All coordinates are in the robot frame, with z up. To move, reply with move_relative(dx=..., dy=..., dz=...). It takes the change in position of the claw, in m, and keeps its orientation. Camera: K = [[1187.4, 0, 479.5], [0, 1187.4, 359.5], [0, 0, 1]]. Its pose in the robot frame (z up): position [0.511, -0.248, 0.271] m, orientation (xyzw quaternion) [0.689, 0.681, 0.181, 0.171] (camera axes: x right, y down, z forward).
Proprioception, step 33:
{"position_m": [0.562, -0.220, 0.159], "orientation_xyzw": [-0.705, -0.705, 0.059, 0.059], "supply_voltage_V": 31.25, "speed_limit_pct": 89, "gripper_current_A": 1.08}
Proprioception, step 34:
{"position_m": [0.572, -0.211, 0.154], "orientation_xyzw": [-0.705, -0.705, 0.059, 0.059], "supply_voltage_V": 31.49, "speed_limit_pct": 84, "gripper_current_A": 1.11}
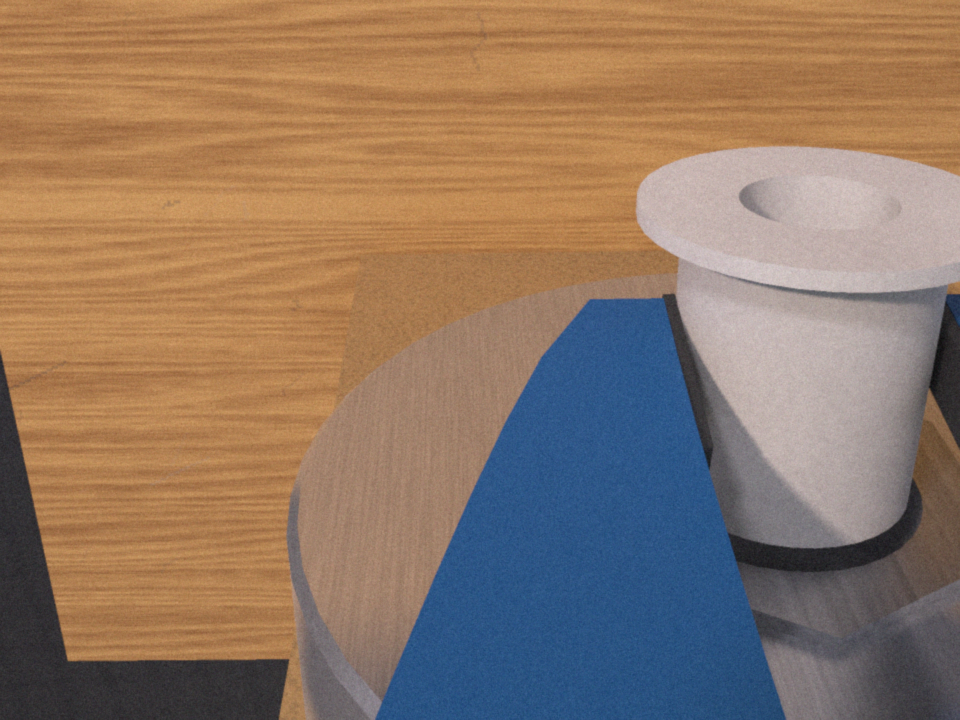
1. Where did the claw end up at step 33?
[0.562, -0.220, 0.159]

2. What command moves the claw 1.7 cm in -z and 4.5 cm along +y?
move_relative(dx=0.000, dy=0.045, dz=-0.017)
